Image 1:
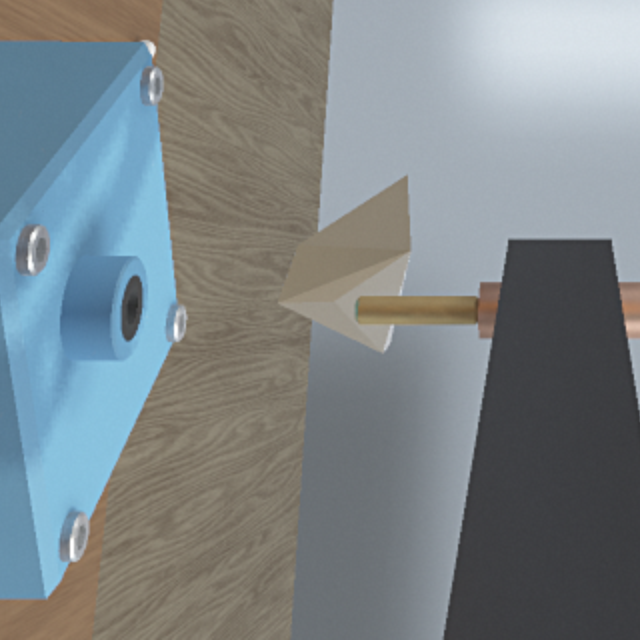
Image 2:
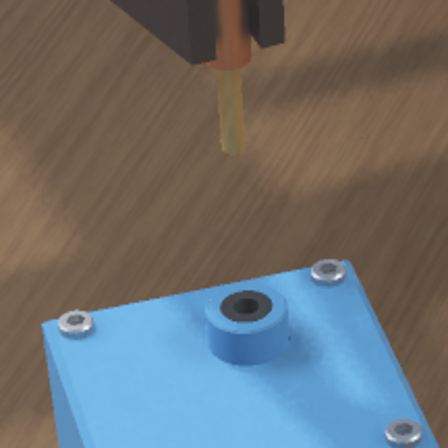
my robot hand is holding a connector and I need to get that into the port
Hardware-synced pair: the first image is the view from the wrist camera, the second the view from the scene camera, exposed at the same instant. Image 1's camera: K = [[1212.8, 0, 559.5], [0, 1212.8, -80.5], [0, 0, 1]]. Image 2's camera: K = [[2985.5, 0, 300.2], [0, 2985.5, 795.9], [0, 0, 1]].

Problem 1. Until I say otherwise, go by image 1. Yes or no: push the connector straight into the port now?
Yes. It's lined up and straight, so guide it straight in.
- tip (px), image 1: (356, 310)
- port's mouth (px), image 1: (131, 307)
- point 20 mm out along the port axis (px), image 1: (269, 309)
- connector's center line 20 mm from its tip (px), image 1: (493, 310)
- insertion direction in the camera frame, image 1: [-1.00, -0.01, 0.00]
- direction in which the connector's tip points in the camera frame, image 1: [-1.00, 0.00, 0.00]
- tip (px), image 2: (233, 150)
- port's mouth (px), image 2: (246, 306)
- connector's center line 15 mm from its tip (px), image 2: (228, 73)
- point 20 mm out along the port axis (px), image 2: (238, 212)
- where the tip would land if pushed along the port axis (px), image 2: (246, 306)
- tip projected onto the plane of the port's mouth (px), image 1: (131, 307)
